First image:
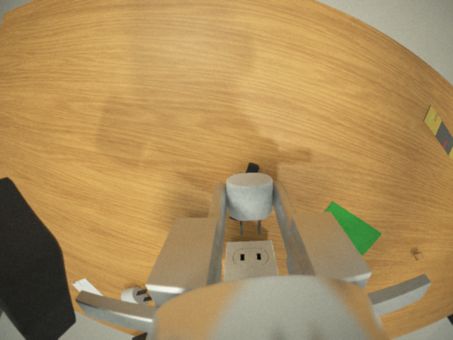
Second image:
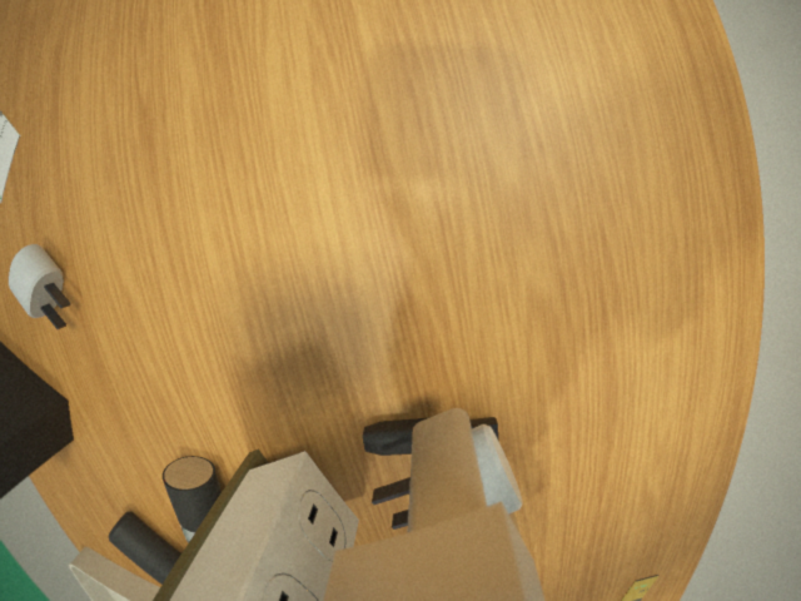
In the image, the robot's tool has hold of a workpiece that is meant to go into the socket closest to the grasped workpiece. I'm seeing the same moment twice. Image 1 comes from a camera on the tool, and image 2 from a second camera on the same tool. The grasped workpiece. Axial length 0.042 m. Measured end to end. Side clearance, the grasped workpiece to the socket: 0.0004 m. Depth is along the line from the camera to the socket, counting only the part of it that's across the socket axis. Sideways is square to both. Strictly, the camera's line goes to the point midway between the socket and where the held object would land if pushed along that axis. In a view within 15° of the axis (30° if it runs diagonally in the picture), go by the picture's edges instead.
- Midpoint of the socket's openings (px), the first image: [250, 256]
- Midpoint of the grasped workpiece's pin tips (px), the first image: [250, 233]
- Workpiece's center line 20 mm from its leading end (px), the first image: [250, 208]
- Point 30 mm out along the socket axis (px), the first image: [250, 225]
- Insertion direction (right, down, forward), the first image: [0.04, 0.94, 0.34]
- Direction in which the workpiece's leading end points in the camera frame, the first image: [0.05, 0.94, 0.34]
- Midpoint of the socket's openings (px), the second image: [323, 525]
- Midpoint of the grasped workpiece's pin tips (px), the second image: [382, 510]
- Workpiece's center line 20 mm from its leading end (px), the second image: [440, 491]
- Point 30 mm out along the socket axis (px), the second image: [401, 504]
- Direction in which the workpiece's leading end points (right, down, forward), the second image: [-0.89, 0.43, 0.13]
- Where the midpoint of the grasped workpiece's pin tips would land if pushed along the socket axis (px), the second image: [323, 526]
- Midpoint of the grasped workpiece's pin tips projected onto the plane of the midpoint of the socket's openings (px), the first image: [250, 256]

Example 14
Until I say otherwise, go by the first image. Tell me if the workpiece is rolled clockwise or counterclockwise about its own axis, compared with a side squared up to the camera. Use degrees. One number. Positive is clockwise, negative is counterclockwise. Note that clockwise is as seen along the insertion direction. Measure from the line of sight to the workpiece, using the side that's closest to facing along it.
-2.2

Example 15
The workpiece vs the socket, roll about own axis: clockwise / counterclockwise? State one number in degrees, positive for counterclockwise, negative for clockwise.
0.0

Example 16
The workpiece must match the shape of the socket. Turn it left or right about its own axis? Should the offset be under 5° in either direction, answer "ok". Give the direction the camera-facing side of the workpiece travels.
ok
